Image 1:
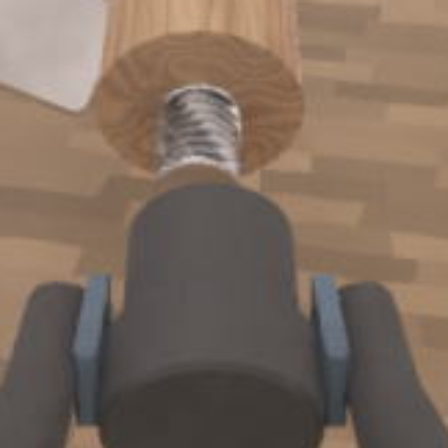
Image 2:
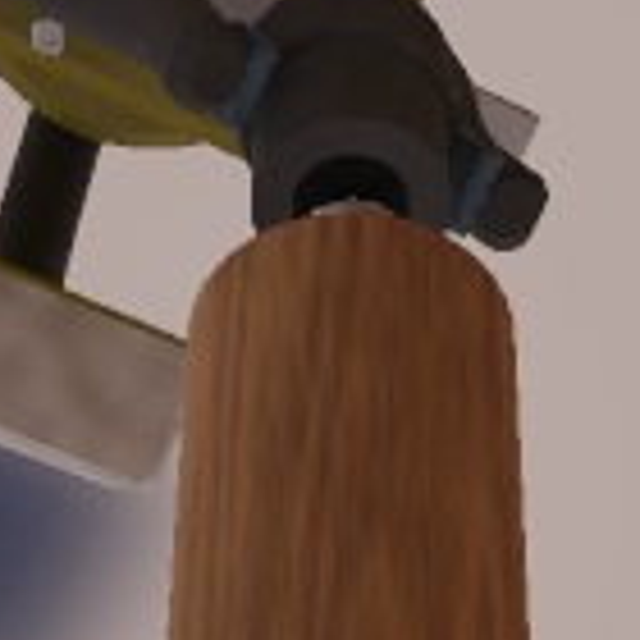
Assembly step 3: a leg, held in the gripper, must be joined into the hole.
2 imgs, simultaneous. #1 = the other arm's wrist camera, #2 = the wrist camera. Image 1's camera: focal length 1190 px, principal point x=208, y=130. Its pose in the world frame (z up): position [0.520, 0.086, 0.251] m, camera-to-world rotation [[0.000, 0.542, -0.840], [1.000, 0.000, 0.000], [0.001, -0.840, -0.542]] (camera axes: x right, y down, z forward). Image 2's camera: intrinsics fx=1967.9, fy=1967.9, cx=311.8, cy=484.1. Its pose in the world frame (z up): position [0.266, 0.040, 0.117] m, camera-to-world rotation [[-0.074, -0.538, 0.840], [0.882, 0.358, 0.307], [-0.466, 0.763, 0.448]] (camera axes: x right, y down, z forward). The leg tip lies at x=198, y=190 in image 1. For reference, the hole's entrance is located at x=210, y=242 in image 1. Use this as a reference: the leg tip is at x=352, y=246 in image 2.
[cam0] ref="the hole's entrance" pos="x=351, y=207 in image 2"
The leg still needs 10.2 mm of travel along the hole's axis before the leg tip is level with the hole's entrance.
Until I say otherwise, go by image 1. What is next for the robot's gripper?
Swing the leg's back end 4.4 degrees away from the viewer, pivoting on its tip. Shift the leg 1.4 mm to the right and 2.2 mm toward the viewer. Then slide it straight in.
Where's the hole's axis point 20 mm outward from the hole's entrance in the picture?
x=210, y=118
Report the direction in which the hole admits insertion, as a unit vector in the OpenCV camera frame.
[0.00, 0.65, -0.76]
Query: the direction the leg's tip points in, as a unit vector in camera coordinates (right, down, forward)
[-0.01, 0.71, -0.70]
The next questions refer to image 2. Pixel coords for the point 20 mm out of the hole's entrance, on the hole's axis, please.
x=357, y=342
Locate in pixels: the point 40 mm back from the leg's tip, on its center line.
x=348, y=608
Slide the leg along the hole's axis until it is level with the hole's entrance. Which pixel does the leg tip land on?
x=349, y=181
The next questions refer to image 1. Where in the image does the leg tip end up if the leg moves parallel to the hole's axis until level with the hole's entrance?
x=197, y=257
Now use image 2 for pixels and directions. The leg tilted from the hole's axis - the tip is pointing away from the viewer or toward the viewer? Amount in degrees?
toward, 4.1 degrees
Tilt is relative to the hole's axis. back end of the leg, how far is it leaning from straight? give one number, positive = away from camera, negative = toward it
+4.1°
